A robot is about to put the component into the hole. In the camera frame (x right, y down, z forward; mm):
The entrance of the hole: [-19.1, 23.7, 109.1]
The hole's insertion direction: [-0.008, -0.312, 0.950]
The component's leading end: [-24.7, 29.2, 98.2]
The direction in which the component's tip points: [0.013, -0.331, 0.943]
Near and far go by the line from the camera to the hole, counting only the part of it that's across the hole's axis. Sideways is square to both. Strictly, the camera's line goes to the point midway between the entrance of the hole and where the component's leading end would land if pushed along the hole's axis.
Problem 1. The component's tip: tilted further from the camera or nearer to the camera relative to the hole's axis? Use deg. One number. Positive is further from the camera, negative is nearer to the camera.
-2

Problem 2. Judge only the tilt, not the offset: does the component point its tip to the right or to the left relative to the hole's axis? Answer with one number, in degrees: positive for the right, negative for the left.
1

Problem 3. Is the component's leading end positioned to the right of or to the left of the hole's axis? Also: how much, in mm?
Left, 5 mm

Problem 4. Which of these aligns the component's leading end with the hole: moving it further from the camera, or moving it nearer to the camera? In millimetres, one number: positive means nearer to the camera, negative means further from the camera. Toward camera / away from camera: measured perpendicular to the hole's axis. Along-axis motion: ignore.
4
